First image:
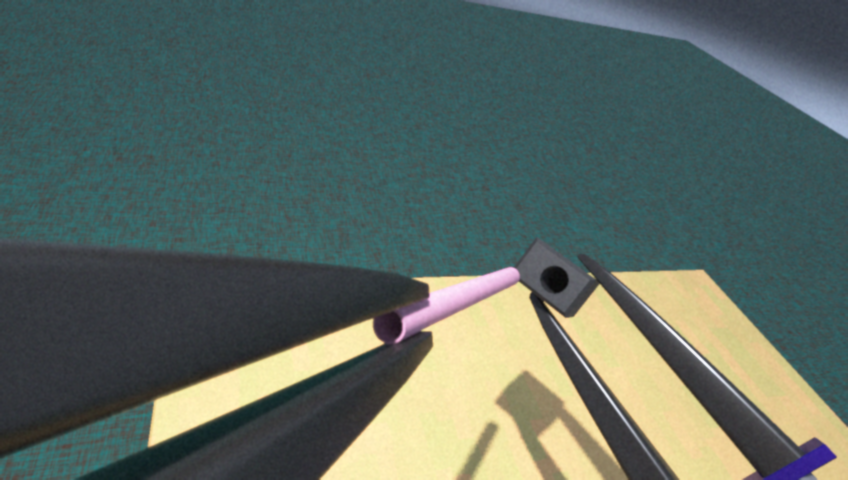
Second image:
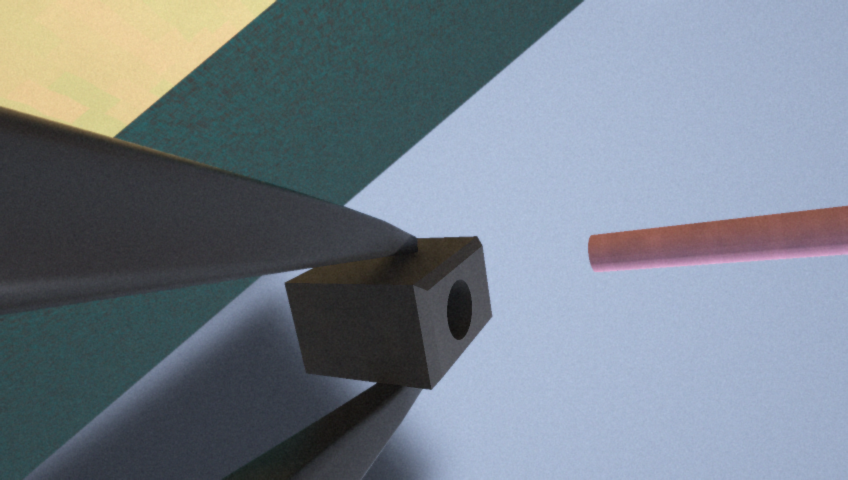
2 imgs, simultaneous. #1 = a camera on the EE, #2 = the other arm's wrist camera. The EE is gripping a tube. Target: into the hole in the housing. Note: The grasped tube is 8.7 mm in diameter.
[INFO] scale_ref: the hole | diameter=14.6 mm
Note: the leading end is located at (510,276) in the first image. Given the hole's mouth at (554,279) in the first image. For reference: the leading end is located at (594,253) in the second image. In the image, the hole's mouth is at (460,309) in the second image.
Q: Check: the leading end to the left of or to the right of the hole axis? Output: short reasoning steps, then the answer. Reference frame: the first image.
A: Leading end at (510,276), hole at (554,279)
Gap along the axis ≈ 30.0 mm
Pushed straight in, it lands at (523,279)
Its miss has a component of 30.7 px to the left
Scale that way ≈ 1.93 px/mm
Offset = 30.7 / 1.93 = 15.9 mm
=> left

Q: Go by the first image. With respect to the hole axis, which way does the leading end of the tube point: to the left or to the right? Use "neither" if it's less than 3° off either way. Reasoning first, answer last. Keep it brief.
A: Leading end at (510,276)
50 mm back along its center line: (481,288)
If it were straight, that would be at (480,269)
The difference has a component of 0.1 px to the right
At about 2.52 px/mm, that's 0.1 / 2.52 = 0.0 mm
Its rear end leans asin(0.0 / 50) = 0° that way
=> neither

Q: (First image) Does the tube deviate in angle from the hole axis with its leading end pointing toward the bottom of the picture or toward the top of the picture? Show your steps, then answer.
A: Leading end at (510,276)
50 mm back along its center line: (481,288)
If it were straight, that would be at (480,269)
The difference has a component of 18.9 px toward the bottom of the picture
At about 2.61 px/mm, that's 18.9 / 2.61 = 7.2 mm
Its rear end leans asin(7.2 / 50) = 8° that way, so its leading end points toward the top of the picture
=> up
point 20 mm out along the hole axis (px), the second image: (541,312)
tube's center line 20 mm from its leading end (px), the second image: (691,244)
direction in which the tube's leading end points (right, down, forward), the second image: [-0.81, 0.11, 0.58]
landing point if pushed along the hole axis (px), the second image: (473,255)
